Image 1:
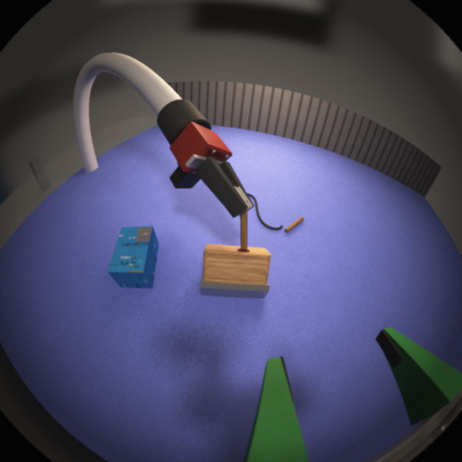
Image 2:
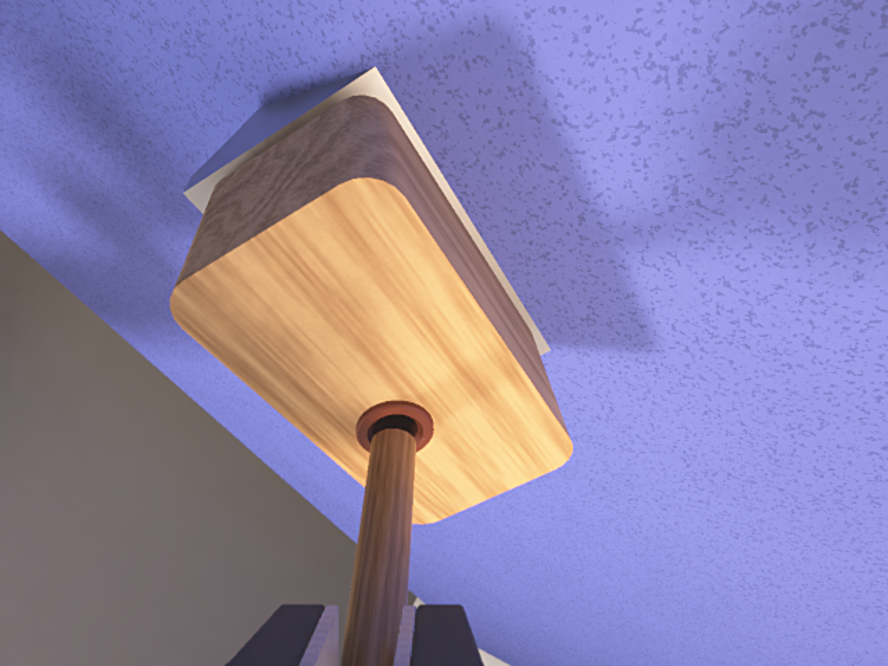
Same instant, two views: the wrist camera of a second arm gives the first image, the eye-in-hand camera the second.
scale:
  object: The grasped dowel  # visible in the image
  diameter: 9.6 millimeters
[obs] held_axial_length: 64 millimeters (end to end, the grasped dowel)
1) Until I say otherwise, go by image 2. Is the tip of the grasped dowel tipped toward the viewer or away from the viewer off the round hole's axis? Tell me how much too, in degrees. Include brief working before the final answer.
If it were straight, the grasped dowel would be seen about 48° from end-on
It's seen about 46° from end-on
Its rear end leans 48 - 46 = 2° toward the viewer, so its tip points away from the viewer
Answer: 2° away
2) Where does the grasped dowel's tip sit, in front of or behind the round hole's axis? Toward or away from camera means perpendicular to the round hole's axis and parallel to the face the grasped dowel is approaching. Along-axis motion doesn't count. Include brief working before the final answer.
Image 2: tip at (394, 442), round hole at (395, 433)
Image 1: tip at (244, 248), round hole at (243, 249)
Let g be the gap along the axis, d the offset away from image 2's camera, and s the offset to the right in image 2
s ≈ -0.4 mm
In image 2 it looks 1.9 mm out along the axis: 0.74 g + 0.67 d = 1.9
In image 1 it looks 1.7 mm out along the axis: 0.98 g - 0.08 d + 0.19 s = 1.7
Solving: g = 1.9 mm, d = 0.8 mm
Answer: Behind
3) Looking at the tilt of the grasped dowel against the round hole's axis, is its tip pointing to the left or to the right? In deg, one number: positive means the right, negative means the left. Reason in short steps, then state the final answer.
Tip at (394, 442)
30 mm back along its center line: (381, 568)
If it were straight, that would be at (403, 572)
The difference has a component of 20.7 px to the left
At about 5.77 px/mm, that's 20.7 / 5.77 = 3.6 mm
Its rear end leans asin(3.6 / 30) = 7° that way, so its tip points to the right
Answer: 7
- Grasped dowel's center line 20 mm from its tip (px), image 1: (244, 233)
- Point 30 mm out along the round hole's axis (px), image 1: (245, 227)
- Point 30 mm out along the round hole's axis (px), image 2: (404, 559)
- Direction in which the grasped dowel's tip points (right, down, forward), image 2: [0.00, -0.59, 0.81]
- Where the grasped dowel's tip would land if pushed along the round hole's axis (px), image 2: (393, 436)
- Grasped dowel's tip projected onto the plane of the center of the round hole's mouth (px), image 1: (243, 249)
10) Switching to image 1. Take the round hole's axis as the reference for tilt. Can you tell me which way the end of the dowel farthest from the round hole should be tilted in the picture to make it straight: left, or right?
Right
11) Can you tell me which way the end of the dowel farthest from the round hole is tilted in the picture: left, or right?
Left
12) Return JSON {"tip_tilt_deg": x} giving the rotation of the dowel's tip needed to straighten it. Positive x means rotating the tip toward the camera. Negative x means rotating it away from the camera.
{"tip_tilt_deg": 5}
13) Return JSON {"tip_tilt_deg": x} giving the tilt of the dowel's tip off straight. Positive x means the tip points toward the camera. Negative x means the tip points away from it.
{"tip_tilt_deg": -5}
